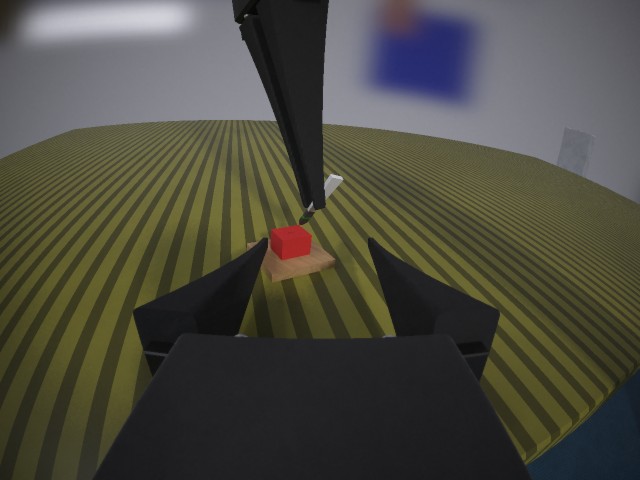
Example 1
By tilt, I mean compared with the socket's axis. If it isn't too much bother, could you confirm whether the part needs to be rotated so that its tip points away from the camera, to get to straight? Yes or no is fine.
No
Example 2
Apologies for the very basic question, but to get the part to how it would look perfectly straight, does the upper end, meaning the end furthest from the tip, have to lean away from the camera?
Yes
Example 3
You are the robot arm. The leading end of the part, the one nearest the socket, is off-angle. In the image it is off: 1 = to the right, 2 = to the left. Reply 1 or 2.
2
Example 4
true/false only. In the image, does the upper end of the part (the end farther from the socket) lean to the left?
false
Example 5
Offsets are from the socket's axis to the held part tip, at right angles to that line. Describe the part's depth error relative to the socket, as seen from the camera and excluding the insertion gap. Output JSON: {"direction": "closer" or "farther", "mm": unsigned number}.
{"direction": "farther", "mm": 6}
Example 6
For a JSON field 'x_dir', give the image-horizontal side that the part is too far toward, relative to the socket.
right
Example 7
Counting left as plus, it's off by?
-5 mm
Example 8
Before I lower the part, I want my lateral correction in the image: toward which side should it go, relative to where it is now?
The left.
